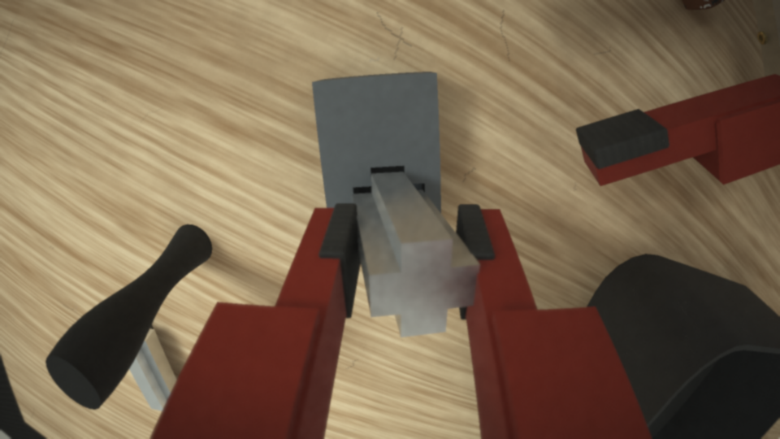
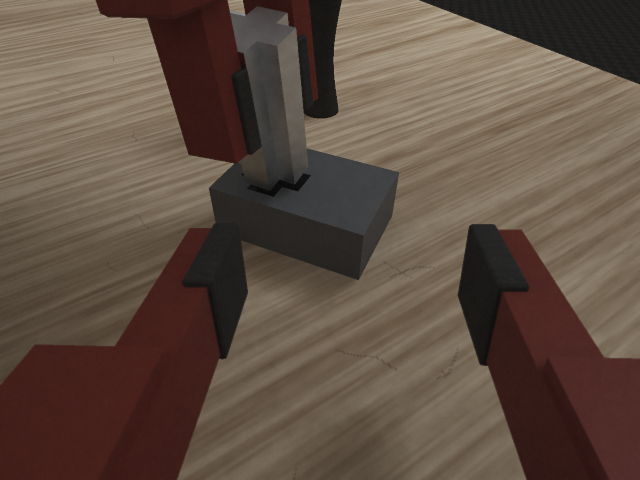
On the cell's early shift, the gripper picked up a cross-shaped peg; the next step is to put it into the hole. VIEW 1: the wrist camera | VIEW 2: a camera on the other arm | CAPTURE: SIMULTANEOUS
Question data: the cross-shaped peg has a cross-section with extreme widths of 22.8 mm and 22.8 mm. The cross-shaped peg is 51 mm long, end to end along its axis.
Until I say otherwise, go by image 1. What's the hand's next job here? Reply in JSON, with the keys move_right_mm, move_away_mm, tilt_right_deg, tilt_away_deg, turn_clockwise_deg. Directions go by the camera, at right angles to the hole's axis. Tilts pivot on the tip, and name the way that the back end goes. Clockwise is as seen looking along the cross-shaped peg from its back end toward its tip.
{"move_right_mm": 0.5, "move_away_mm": -0.8, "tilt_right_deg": -9, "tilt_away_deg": 2, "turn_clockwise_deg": -3}
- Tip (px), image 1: (387, 206)
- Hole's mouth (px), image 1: (389, 200)
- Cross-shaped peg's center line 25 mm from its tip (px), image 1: (402, 238)
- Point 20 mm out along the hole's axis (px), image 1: (389, 225)
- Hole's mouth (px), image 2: (275, 175)
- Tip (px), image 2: (274, 166)
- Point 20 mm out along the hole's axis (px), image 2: (272, 126)
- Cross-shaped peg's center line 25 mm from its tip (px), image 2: (264, 108)
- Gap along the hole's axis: 3 mm
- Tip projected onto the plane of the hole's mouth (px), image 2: (274, 173)
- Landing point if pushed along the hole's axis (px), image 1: (388, 203)
